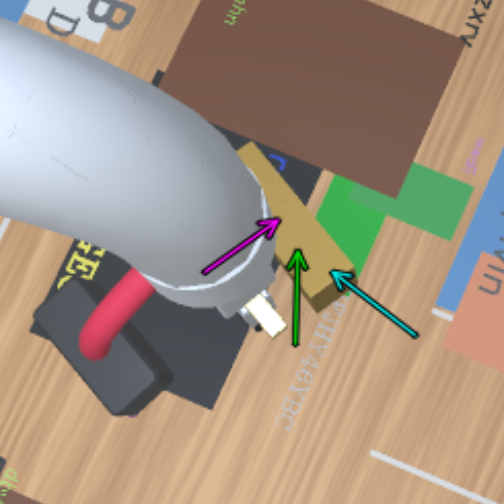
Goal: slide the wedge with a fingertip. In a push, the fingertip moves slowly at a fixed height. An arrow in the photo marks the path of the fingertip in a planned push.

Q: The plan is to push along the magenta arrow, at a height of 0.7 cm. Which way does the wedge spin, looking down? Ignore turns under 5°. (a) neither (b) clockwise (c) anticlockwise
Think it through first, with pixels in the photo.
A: The push goes from [204, 272] to [277, 220].
In the photo, it goes mostly right.
The center of mass is at [297, 241].
The push's line passes above the center of mass.
Pushing right, above the center of mass, turns it clockwise.
Answer: b
